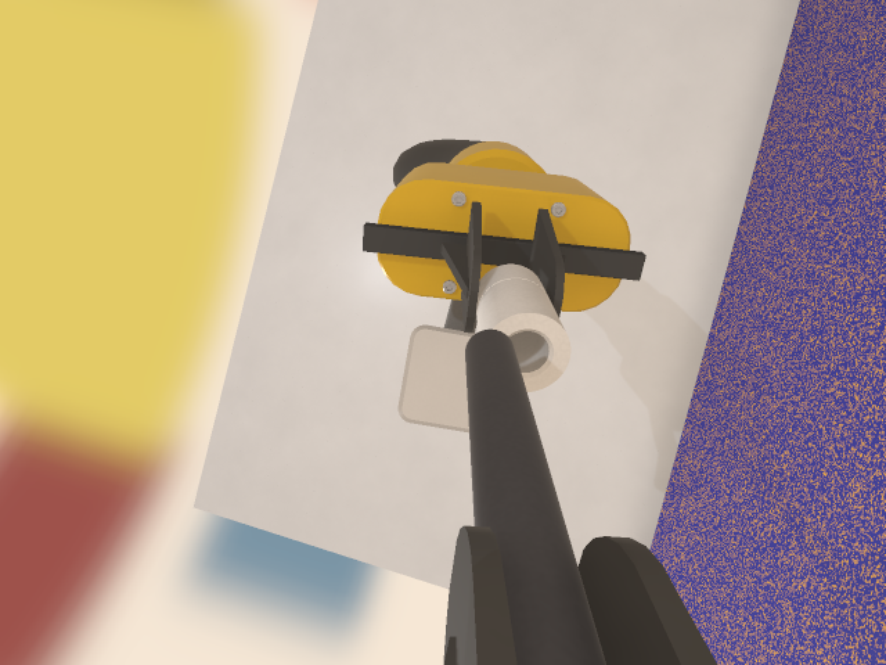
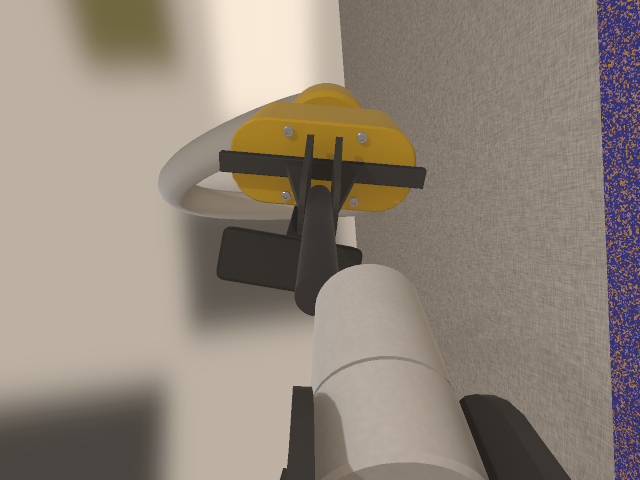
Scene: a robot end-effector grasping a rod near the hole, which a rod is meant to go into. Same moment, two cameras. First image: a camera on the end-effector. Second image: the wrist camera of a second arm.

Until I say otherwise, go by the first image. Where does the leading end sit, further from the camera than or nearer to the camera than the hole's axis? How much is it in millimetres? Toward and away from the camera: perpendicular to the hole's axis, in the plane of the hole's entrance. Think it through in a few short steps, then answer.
The first image: leading end at [489, 352], hole at [526, 354]
The second image: leading end at [317, 296], hole at [367, 309]
Let g be the gap along the axis, d the offset away from the first image's camera, and s the offset to the right in the first image
s ≈ -7.2 mm
In the first image it looks -2.3 mm out along the axis: 0.46 g + 0.89 d + 0.06 s = -2.3
In the second image it looks -9.6 mm across the axis (right is positive): 0.57 d + 0.82 s = -9.6
Solving: g = 8.5 mm, d = -6.5 mm
Final answer: 6.5 mm nearer
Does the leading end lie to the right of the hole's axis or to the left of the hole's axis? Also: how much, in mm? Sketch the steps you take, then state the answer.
Leading end at [489, 352], hole at [526, 354]
Gap along the axis ≈ 8.5 mm
Pushed straight in, it lands at [486, 334]
Its miss has a component of 34.0 px to the left
Scale that way ≈ 4.74 px/mm
Offset = 34.0 / 4.74 = 7.2 mm
Final answer: 7.2 mm left
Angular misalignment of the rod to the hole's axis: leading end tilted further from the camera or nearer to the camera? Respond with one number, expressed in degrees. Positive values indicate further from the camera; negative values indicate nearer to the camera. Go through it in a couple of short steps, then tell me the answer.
If it were straight, the rod would be seen about 26° from end-on
It's seen about 23° from end-on
Its tail end leans 26 - 23 = 3° nearer to the camera, so its leading end points further from the camera
Final answer: 3
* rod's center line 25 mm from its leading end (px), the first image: [500, 415]
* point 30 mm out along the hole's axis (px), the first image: [551, 436]
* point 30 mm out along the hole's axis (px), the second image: [356, 240]
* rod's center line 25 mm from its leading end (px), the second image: [318, 249]
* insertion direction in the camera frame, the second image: [-0.02, 0.42, -0.91]
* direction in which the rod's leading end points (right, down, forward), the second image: [0.00, 0.36, -0.93]
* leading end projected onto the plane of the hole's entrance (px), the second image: [316, 321]
